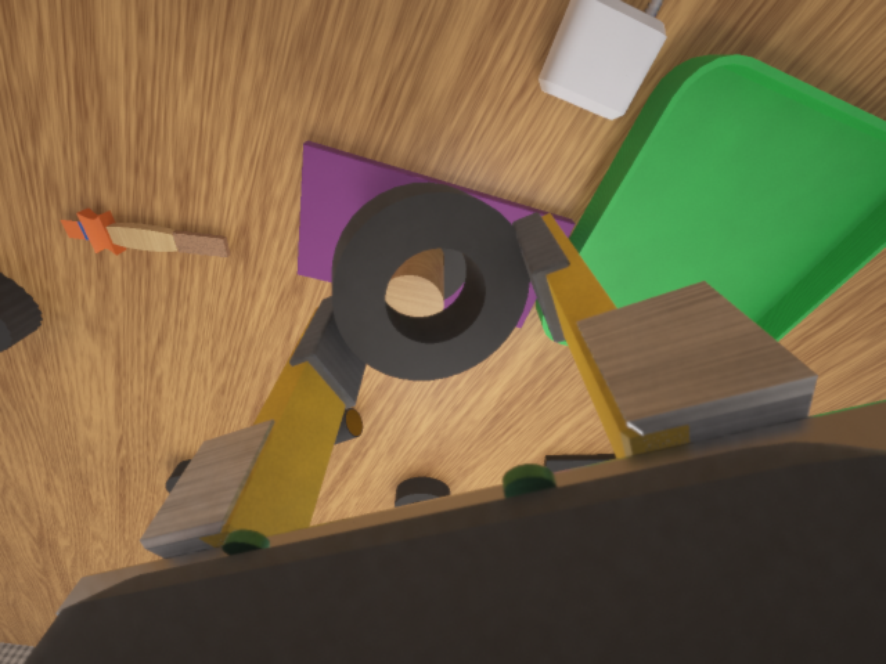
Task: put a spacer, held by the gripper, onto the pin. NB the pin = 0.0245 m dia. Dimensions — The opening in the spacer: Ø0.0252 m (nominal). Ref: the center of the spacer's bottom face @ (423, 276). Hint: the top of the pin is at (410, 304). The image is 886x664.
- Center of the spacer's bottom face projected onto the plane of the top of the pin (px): (426, 242)

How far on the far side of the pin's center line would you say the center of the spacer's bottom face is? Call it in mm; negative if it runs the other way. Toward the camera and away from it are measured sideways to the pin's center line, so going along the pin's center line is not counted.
-25.2

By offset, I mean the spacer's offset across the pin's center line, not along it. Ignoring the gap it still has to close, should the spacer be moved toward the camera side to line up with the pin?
No

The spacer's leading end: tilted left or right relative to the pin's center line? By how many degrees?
14° left

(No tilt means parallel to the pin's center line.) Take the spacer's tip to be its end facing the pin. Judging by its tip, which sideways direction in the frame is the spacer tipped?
Left
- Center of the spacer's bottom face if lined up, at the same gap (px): (405, 344)

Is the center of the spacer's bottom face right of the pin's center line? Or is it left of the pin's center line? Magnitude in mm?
2.8 mm right
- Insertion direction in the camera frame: [0.01, -0.60, 0.80]

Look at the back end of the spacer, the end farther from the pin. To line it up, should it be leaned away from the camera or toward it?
Away

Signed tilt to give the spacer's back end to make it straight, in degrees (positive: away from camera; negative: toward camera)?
+9°
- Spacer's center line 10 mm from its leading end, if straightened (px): (421, 295)
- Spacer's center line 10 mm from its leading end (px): (431, 290)
